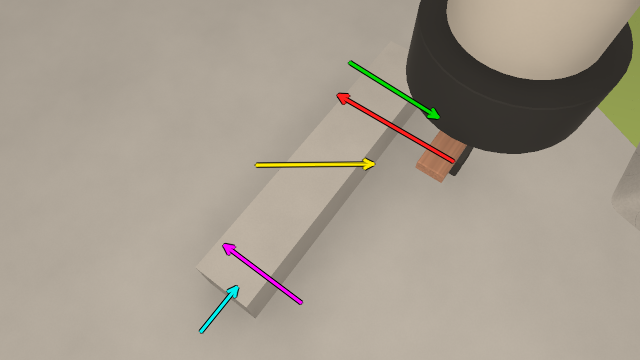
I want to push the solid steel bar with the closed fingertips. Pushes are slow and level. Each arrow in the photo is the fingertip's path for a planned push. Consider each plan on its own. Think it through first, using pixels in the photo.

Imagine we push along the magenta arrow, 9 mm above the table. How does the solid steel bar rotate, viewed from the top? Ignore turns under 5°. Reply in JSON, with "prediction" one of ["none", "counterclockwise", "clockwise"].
Center of mass: (328, 168)
Path: (300, 302) to (224, 245)
Looking along the push, its line passes 73 mm left of the center of mass.
Pushing on the left turns it clockwise.
Answer: {"prediction": "clockwise"}

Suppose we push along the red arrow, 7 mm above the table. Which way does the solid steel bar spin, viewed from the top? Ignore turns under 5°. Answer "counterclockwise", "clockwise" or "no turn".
Center of mass: (328, 168)
Path: (452, 161) to (339, 95)
Looking along the push, its line passes 53 mm right of the center of mass.
Pushing on the right turns it counterclockwise.
Answer: counterclockwise
